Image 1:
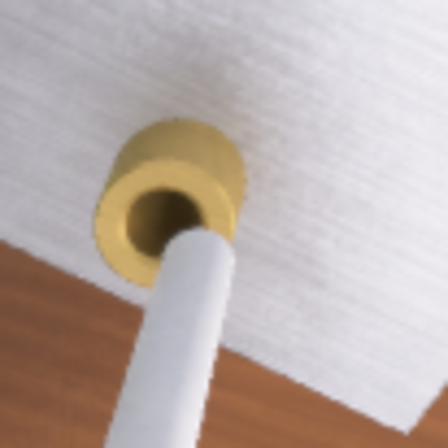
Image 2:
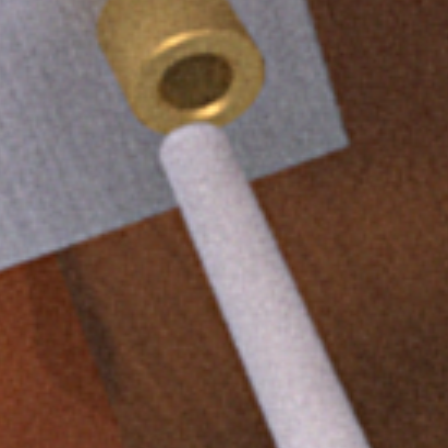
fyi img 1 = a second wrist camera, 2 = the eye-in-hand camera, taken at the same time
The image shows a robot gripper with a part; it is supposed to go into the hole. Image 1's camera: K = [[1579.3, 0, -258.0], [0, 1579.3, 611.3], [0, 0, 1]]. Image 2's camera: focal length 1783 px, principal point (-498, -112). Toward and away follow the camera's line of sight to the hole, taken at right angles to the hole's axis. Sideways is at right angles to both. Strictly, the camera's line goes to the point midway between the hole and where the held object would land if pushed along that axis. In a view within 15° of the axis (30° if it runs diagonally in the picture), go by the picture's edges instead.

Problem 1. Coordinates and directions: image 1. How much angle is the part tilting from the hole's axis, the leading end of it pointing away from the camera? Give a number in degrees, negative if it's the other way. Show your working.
If it were straight, the part would be seen about 26° from end-on
It's seen about 22° from end-on
Its rear end leans 26 - 22 = 4° closer to the camera, so its leading end points farther from the camera
Final answer: 4
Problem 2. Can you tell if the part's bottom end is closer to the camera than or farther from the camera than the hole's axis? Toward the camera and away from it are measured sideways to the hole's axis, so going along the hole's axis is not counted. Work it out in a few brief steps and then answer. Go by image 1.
Image 1: leading end at (198, 262), hole at (162, 227)
Image 2: leading end at (194, 148), hole at (198, 86)
Let g be the gap along the axis, d the offset away from image 1's camera, and s the offset to the right in image 1
s ≈ 4.5 mm
In image 1 it looks 2.2 mm out along the axis: 0.42 g + 0.91 d - 0.03 s = 2.2
In image 2 it looks 5.4 mm out along the axis: 0.7 g - 0.06 d - 0.72 s = 5.4
Solving: g = 12.1 mm, d = -3.0 mm
Final answer: Closer
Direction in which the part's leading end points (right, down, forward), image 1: [0.32, -0.55, 0.77]
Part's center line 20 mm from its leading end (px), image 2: (257, 296)
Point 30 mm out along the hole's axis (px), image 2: (311, 287)
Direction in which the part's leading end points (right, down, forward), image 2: [0.03, -0.56, 0.83]
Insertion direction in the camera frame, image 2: [-0.03, -0.54, 0.84]
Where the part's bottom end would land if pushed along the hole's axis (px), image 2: (154, 74)
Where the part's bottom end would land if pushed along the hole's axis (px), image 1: (212, 212)
